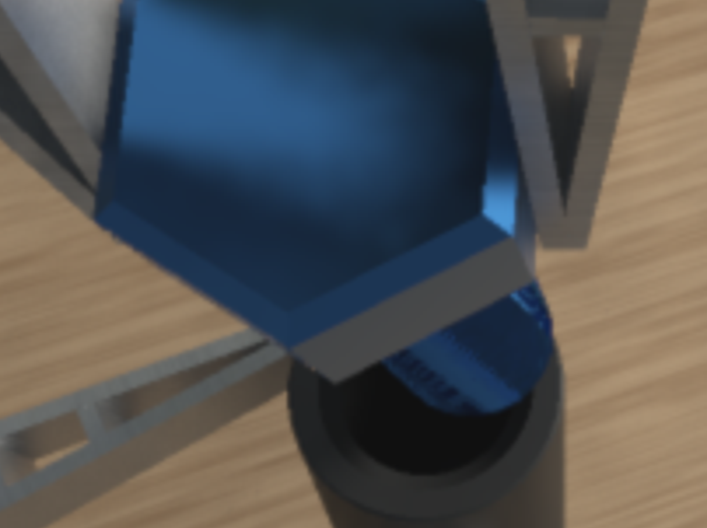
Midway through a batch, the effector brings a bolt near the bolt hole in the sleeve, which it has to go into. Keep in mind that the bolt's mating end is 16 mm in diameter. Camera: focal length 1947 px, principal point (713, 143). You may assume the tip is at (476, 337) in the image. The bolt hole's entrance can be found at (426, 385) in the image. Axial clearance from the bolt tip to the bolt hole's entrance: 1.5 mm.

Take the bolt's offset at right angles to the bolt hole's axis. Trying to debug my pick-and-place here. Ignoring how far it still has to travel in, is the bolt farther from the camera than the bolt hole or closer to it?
Farther

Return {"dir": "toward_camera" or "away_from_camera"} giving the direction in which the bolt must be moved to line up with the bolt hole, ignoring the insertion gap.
{"dir": "toward_camera"}

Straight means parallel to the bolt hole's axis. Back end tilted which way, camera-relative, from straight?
Toward the camera.

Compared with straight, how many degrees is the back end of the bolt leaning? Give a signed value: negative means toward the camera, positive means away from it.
-9°

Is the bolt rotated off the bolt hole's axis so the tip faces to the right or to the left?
right

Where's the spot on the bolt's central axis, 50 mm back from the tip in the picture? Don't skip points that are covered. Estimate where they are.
(391, 220)

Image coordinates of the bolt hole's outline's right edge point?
(512, 370)

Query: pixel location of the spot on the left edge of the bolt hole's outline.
(339, 401)

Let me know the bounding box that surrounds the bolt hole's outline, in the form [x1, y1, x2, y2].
[338, 304, 513, 469]

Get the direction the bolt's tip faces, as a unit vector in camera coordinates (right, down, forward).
[0.01, 0.27, 0.96]

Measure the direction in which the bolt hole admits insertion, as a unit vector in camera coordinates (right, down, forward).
[-0.07, 0.43, 0.90]

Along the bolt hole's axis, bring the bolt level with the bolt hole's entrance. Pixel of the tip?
(477, 342)

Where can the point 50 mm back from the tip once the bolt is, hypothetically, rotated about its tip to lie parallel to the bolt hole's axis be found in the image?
(447, 110)

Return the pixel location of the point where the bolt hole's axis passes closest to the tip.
(425, 380)

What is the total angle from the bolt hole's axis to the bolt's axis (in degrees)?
11°
